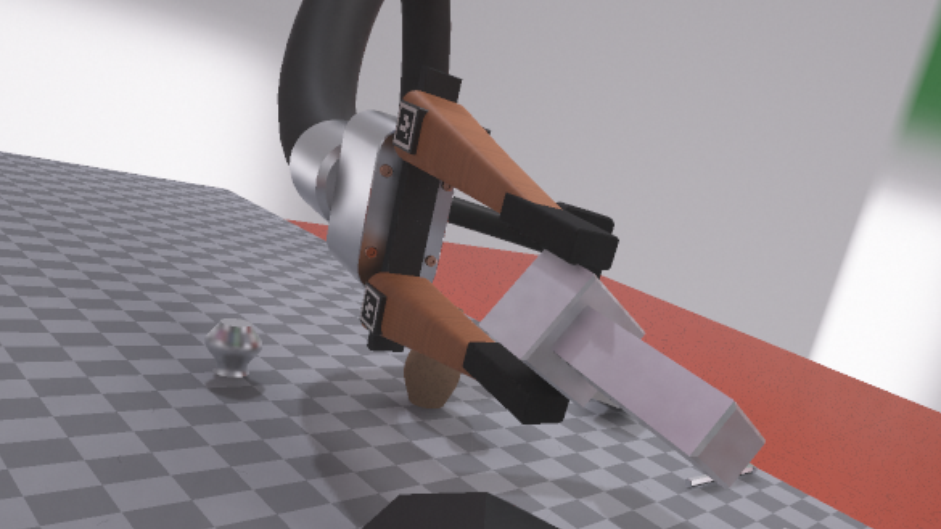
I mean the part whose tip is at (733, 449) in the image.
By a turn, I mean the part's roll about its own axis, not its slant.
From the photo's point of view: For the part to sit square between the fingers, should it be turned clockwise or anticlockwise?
anticlockwise
